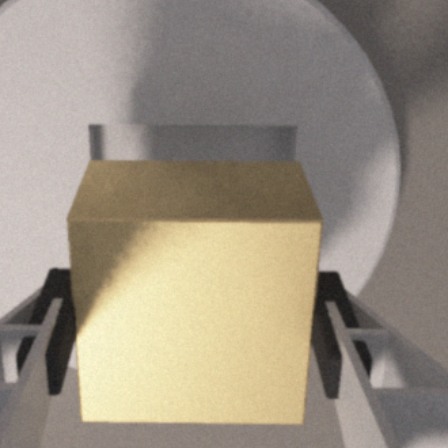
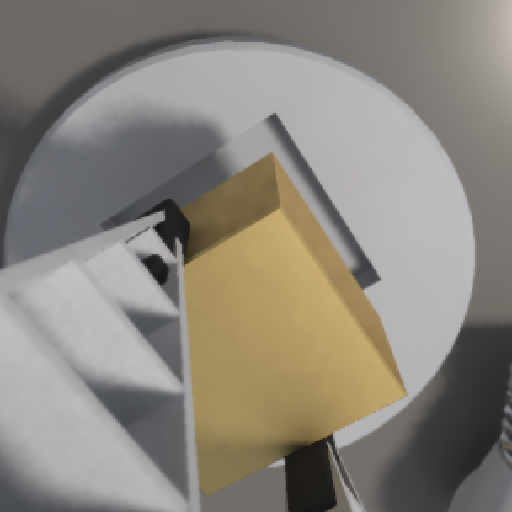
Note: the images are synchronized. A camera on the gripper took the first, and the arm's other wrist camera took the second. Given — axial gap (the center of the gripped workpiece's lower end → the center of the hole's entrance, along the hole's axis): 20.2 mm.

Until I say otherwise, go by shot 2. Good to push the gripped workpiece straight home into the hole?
Yes. It's lined up and straight, so guide it straight in.
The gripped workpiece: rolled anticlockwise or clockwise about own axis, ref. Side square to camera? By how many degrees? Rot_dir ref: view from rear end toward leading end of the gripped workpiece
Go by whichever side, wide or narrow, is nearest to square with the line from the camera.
32.9° anticlockwise
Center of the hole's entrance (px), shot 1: [191, 220]
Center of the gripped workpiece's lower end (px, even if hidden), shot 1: [193, 253]
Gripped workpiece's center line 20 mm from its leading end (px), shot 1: [193, 297]
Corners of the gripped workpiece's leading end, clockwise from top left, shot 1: [92, 161], [297, 163], [284, 336], [101, 334]
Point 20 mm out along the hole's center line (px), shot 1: [191, 255]
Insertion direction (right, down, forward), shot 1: [0.02, -0.42, 0.91]
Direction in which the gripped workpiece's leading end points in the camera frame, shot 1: [0.02, -0.42, 0.91]
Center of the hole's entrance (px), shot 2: [242, 252]
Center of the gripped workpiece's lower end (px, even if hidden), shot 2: [239, 288]
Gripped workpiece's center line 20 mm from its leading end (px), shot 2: [239, 333]
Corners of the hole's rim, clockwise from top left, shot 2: [99, 224], [275, 112], [381, 279], [214, 372]
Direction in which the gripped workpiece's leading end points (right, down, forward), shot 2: [0.02, -0.42, 0.91]
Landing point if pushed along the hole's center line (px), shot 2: [239, 252]
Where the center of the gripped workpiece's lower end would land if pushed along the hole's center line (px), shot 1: [193, 218]
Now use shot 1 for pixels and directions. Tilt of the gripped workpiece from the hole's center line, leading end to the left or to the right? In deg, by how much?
0.2° right
